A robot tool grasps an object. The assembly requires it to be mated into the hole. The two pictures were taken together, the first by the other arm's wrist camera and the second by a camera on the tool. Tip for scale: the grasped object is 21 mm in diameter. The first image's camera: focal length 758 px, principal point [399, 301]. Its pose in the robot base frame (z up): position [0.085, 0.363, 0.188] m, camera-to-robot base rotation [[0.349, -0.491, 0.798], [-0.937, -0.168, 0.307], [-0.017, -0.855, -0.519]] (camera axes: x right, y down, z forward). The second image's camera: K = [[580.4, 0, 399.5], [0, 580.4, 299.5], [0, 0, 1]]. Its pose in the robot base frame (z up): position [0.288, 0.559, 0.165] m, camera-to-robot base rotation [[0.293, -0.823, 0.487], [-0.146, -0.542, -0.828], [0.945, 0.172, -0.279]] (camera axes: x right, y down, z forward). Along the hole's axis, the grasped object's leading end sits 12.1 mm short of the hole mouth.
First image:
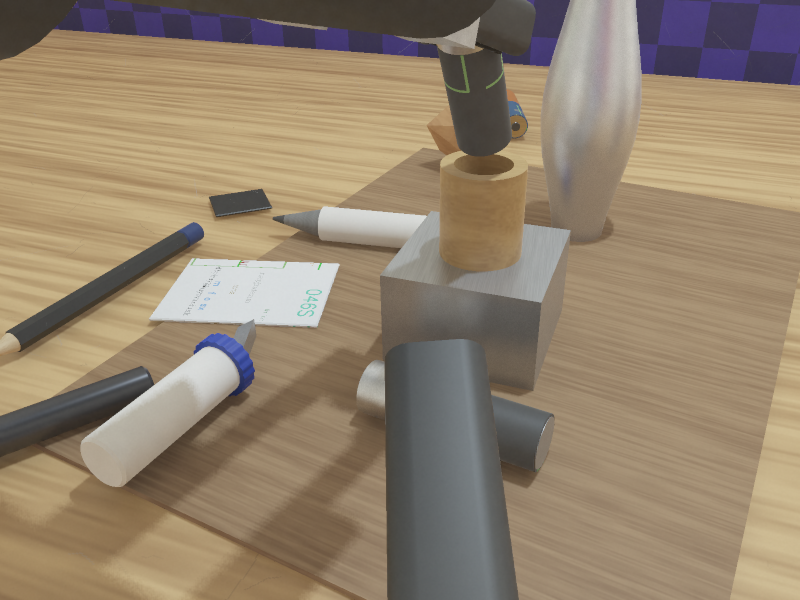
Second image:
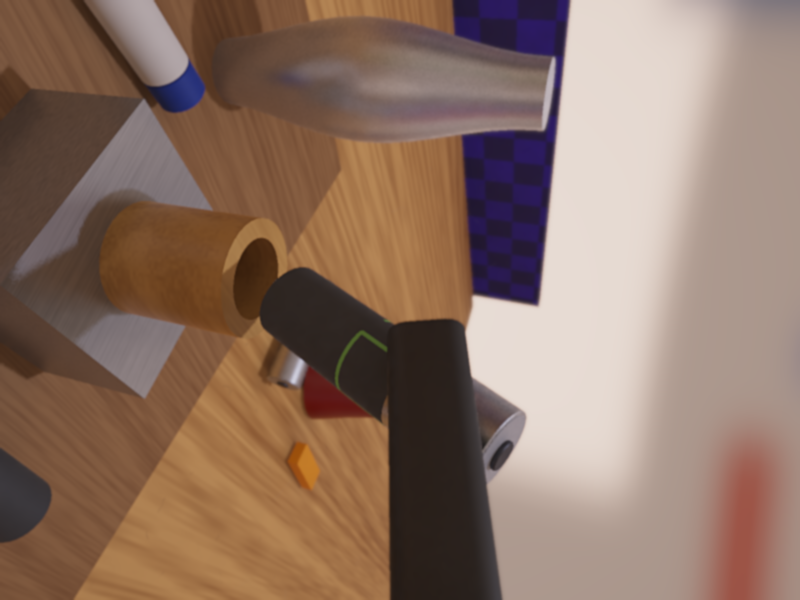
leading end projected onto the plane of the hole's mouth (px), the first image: [483, 168]
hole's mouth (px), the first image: [483, 163]
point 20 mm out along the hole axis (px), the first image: [486, 113]
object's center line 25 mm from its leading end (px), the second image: [353, 346]
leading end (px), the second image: [290, 300]
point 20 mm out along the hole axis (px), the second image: [321, 290]
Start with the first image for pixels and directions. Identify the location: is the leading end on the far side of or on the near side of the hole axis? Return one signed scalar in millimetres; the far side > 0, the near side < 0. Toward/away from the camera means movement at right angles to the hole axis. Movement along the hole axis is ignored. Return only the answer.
-4.4
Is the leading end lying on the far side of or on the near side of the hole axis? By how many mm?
4.4 mm to the near side
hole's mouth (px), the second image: [257, 279]
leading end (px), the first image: [484, 137]
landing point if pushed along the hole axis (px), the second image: [251, 293]
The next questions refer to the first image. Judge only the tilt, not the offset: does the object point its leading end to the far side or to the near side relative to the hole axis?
far side
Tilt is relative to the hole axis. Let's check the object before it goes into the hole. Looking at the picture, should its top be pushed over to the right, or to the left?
Right
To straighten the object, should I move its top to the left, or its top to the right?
Top to the right
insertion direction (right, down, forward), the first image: [0.02, 0.85, 0.52]
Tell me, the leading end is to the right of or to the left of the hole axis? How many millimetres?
0.2 mm left
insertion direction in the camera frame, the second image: [-0.94, -0.17, 0.28]
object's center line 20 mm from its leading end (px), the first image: [477, 95]
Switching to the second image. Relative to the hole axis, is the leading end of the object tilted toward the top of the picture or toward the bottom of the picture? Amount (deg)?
19 degrees up
